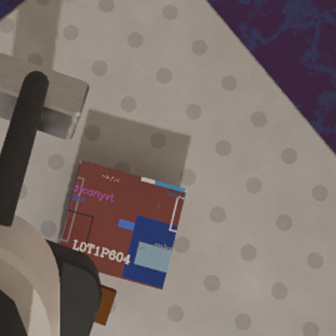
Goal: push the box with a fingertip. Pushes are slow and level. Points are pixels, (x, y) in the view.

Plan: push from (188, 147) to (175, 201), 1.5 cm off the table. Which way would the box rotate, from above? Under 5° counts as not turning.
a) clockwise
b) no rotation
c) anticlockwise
a
